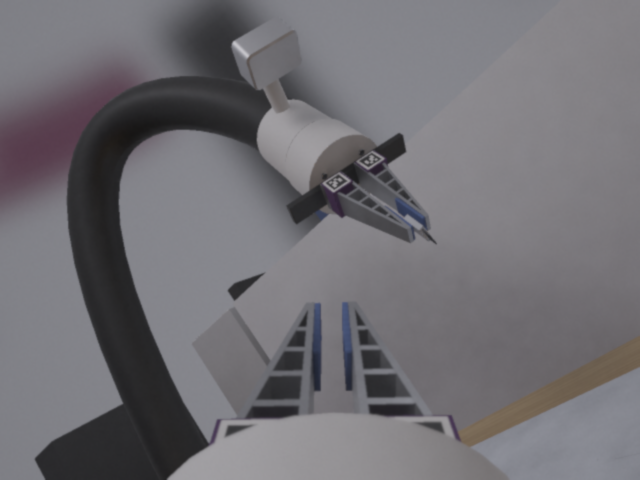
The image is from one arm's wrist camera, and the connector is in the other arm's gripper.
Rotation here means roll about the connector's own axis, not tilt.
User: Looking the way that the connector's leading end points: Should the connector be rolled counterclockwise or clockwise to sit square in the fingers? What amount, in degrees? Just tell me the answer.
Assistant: 19 degrees counterclockwise
